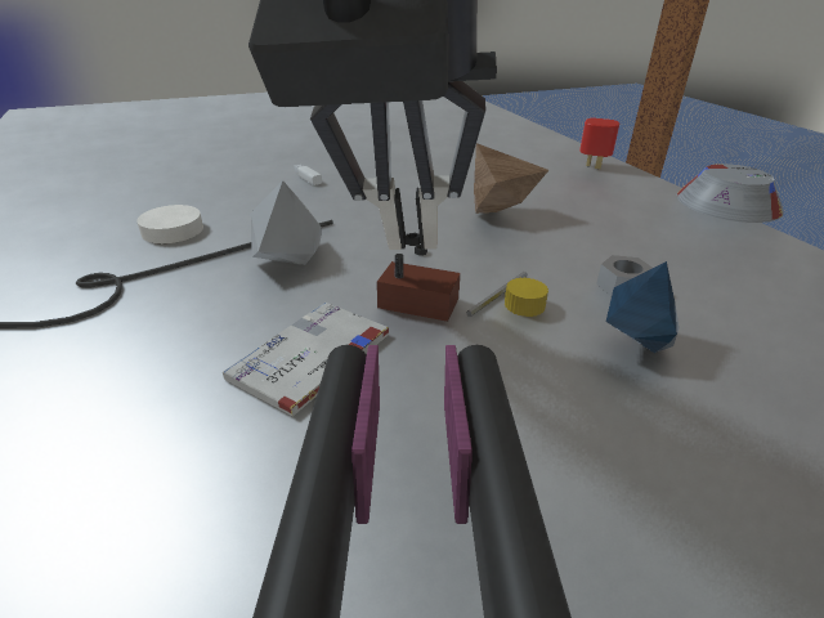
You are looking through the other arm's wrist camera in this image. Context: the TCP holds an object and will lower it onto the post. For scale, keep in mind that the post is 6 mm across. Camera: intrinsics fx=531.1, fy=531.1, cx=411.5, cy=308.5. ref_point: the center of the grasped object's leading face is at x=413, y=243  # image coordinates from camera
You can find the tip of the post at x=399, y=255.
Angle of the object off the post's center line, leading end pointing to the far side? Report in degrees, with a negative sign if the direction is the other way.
-4
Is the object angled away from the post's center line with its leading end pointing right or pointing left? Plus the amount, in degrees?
Right, 4°
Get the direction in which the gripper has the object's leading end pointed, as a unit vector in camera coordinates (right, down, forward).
[0.06, 0.87, 0.49]
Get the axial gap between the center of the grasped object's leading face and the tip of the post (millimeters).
7.8 mm
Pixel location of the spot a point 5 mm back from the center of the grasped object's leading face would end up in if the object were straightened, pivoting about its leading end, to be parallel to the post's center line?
x=413, y=236
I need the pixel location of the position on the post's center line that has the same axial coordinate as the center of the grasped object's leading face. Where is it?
x=399, y=244
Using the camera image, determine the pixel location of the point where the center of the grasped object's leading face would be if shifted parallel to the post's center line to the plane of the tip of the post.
x=413, y=253
